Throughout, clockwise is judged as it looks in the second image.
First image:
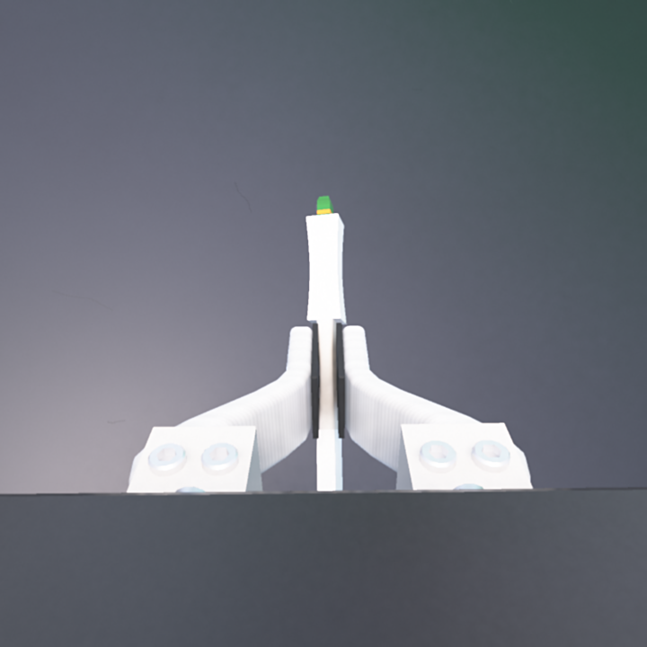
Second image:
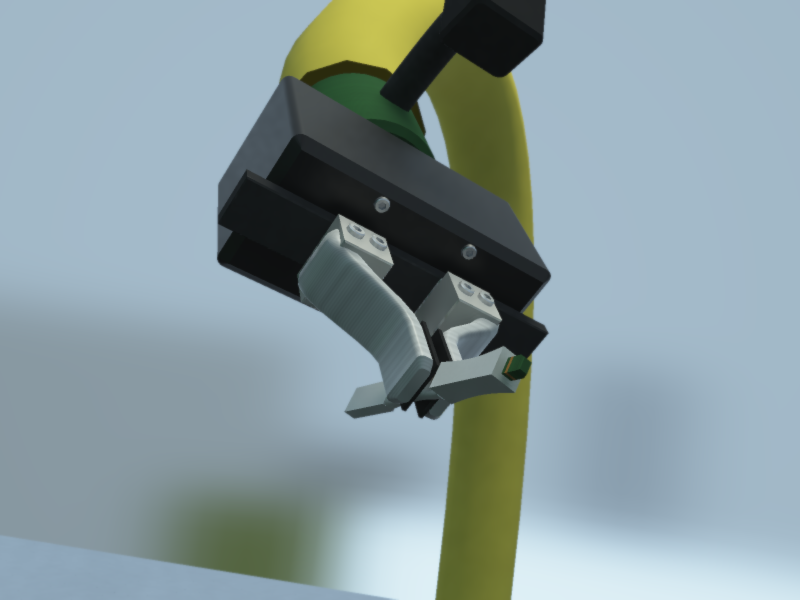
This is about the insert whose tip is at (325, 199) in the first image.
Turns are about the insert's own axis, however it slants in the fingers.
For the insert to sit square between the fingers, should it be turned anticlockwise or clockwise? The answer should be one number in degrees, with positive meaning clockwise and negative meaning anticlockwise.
-11.9
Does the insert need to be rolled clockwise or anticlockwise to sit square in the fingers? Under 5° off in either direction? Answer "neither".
anticlockwise
